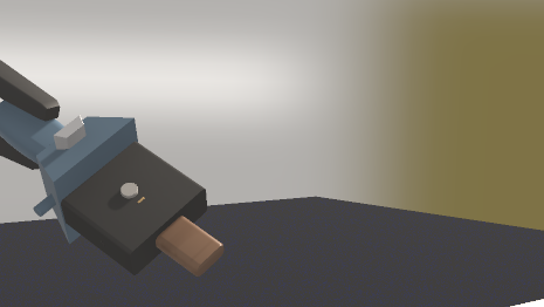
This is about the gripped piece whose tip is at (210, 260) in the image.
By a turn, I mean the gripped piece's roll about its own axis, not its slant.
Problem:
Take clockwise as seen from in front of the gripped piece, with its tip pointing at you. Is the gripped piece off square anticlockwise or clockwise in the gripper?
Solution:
anticlockwise

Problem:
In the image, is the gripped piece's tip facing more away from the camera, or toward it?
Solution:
toward

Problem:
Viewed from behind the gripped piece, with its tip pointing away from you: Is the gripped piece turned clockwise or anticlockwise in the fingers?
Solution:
clockwise

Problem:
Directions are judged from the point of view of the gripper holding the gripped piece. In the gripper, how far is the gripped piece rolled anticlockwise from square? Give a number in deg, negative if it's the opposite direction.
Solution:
-26.8

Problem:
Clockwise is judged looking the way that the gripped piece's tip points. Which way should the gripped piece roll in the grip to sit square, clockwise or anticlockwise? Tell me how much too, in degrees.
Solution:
26.8° anticlockwise
